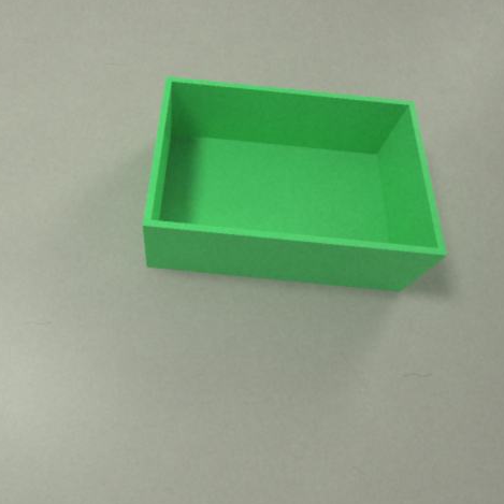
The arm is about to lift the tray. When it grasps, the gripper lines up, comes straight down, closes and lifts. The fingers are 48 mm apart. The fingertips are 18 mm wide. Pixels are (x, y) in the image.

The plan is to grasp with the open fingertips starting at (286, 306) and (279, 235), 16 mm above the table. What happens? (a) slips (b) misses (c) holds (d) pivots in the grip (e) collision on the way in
c
